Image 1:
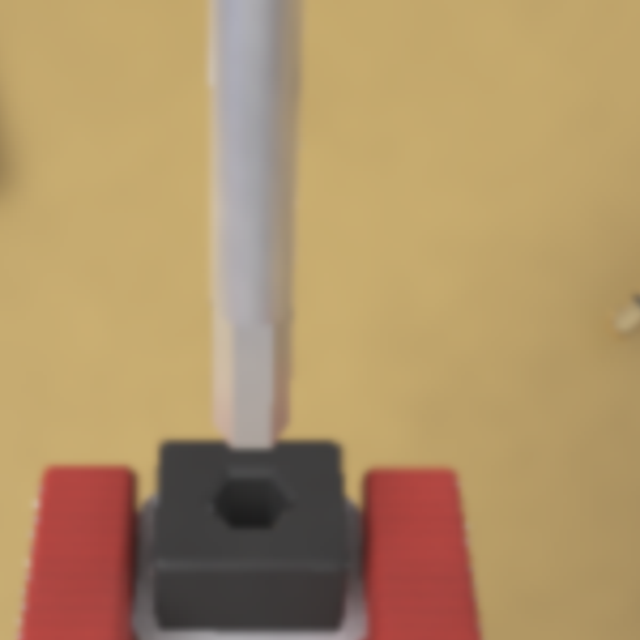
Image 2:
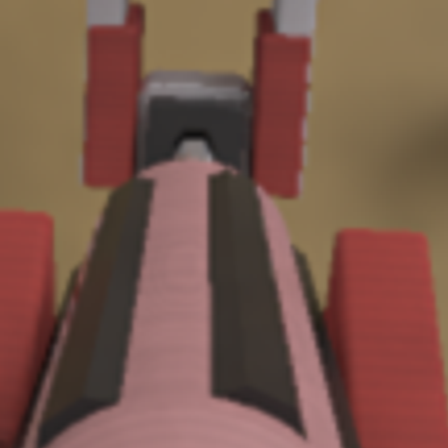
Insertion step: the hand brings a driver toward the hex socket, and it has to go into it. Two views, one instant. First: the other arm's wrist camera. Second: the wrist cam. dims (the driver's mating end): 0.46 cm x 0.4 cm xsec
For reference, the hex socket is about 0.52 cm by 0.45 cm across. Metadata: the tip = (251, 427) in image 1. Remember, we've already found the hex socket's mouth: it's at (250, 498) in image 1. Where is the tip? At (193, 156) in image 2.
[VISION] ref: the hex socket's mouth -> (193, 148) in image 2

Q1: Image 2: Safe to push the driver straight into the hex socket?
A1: Yes. It's lined up and straight, so push it straight in.
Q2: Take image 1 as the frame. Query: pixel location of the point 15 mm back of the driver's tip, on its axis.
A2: (254, 229)
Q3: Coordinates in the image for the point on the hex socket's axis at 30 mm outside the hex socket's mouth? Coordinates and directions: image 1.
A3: (256, 91)
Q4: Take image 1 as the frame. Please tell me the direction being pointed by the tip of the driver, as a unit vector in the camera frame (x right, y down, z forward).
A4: [0.01, 0.70, 0.72]
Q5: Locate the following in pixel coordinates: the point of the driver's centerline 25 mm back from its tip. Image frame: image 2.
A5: (192, 194)
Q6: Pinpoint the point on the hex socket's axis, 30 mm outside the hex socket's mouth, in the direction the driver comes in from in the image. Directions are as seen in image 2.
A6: (192, 192)
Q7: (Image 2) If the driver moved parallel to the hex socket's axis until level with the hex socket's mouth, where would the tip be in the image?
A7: (193, 148)
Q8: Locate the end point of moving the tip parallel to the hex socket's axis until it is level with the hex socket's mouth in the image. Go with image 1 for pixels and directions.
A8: (250, 498)
